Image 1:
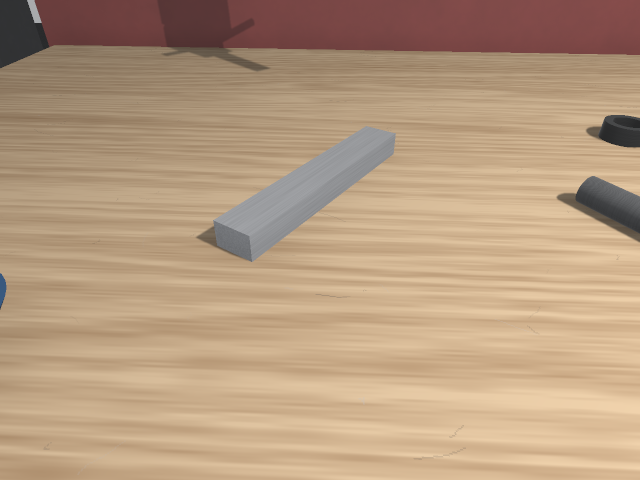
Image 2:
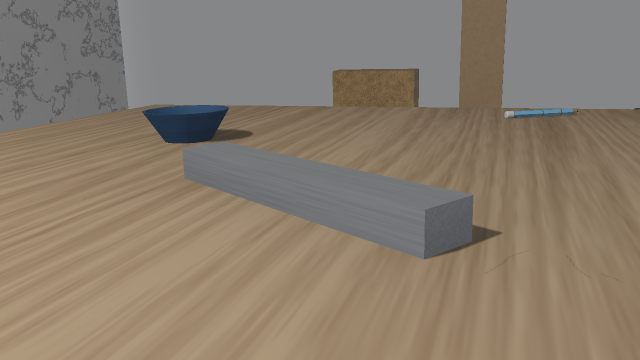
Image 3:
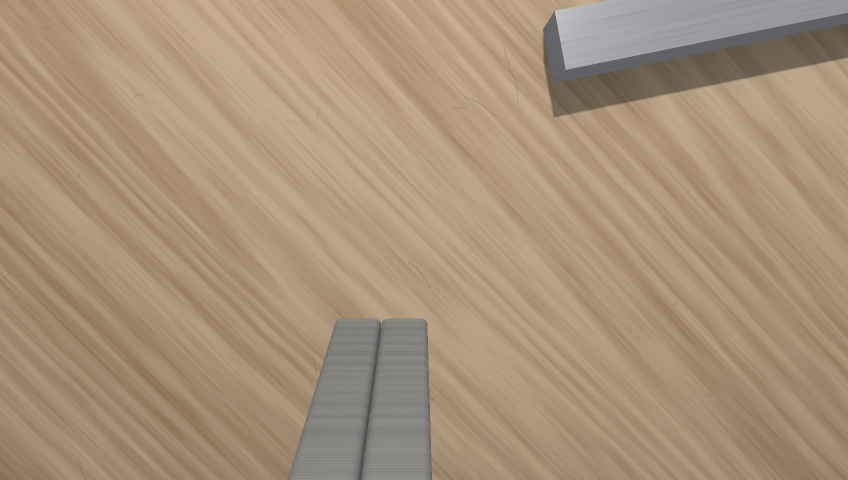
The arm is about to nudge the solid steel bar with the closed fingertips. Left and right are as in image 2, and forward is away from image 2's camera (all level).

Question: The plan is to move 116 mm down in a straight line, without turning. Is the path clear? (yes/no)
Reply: yes
